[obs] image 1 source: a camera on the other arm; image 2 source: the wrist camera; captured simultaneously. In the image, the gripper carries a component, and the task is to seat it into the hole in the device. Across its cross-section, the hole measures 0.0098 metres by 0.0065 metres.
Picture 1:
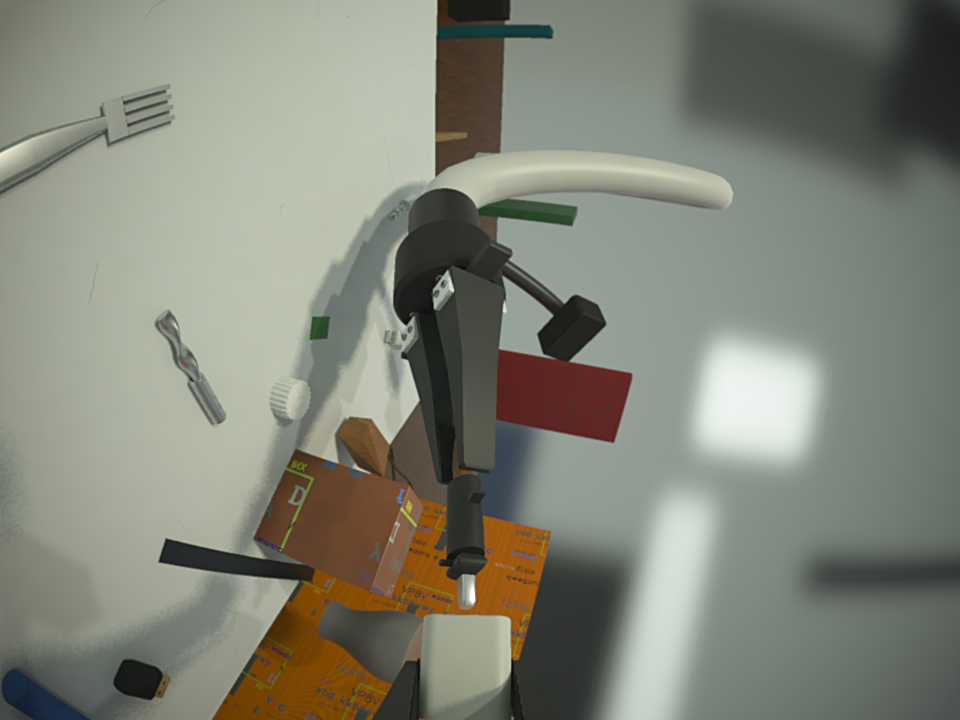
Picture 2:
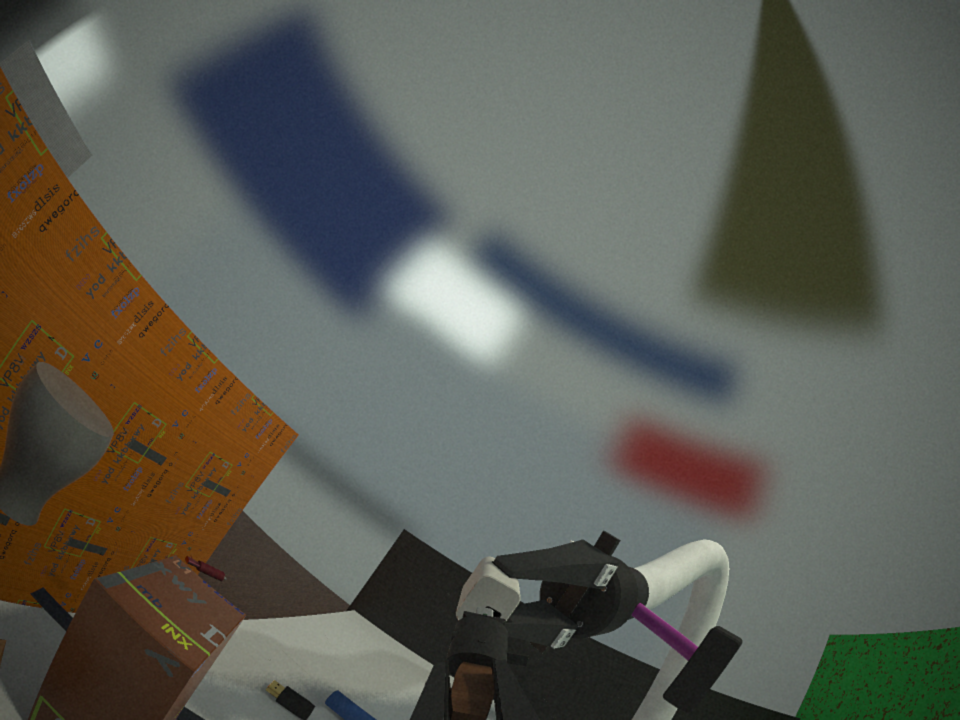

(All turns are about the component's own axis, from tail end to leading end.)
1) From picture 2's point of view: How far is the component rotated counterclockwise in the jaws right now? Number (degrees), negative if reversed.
-14
